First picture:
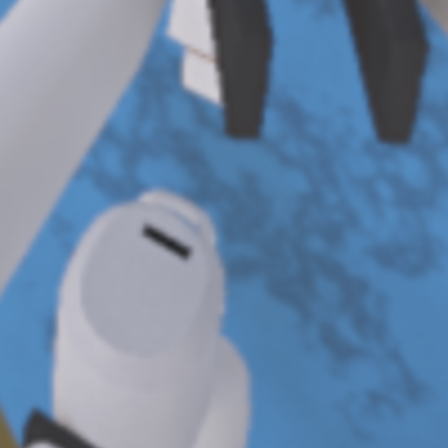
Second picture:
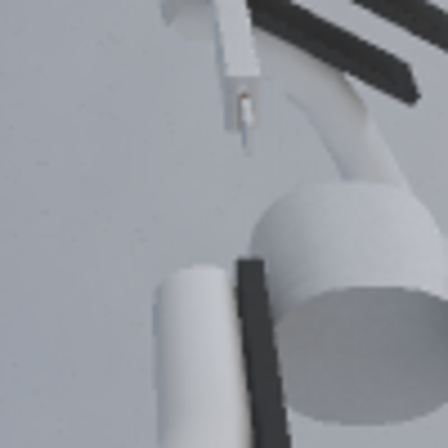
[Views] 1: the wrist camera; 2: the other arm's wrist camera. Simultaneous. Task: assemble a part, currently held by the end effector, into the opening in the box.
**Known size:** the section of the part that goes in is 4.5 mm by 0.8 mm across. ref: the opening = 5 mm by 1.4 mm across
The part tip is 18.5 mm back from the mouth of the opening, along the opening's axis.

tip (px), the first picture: (205, 92)
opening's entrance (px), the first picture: (166, 241)
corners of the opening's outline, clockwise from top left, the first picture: (146, 222), (193, 249), (187, 261), (140, 234)
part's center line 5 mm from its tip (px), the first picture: (210, 53)
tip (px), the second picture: (248, 139)
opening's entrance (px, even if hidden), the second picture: (294, 239)
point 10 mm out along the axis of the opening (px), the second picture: (282, 176)
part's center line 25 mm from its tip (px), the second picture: (229, 21)
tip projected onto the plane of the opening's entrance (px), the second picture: (266, 252)
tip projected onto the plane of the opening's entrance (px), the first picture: (190, 226)
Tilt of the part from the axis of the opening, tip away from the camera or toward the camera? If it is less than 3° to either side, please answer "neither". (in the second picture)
neither
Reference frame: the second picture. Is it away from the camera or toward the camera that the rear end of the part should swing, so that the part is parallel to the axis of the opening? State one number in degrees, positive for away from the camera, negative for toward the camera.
0
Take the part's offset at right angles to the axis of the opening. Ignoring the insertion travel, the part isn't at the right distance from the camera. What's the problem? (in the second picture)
It's too far from the camera.
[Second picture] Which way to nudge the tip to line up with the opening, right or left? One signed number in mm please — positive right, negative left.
+2.8
